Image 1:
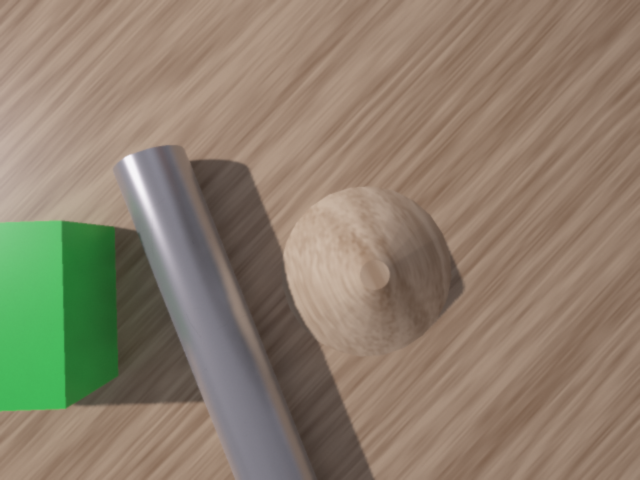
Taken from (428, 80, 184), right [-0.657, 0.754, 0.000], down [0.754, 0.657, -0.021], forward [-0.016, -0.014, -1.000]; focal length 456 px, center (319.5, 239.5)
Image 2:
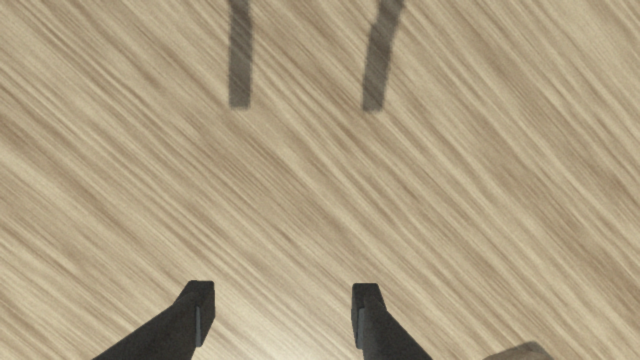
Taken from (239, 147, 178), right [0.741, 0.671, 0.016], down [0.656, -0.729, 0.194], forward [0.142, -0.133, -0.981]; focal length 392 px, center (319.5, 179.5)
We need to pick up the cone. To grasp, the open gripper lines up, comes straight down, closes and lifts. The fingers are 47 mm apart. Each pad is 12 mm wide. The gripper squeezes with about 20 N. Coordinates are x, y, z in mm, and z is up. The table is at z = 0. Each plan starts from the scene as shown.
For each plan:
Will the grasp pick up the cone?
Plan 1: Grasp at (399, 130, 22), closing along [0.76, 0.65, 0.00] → No
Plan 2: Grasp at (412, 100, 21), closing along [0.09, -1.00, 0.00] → No
